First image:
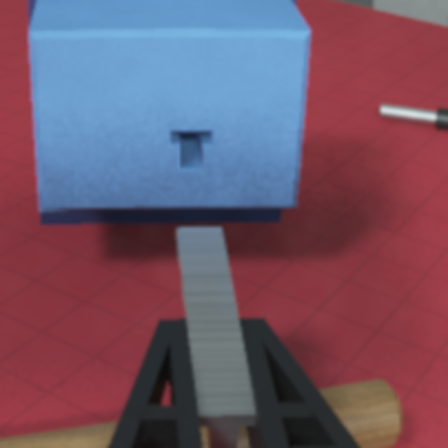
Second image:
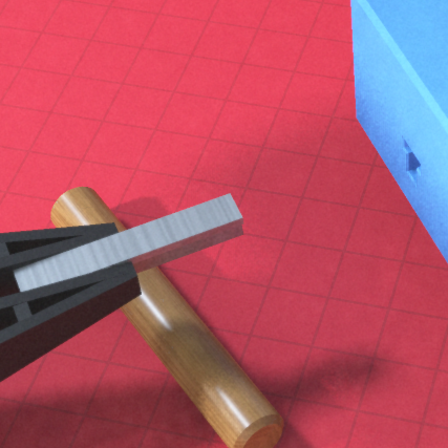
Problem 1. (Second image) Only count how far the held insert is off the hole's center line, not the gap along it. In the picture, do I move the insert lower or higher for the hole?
Move it lower in the picture.
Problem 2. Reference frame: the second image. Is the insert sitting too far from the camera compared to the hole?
Yes
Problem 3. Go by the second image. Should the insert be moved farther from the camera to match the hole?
No
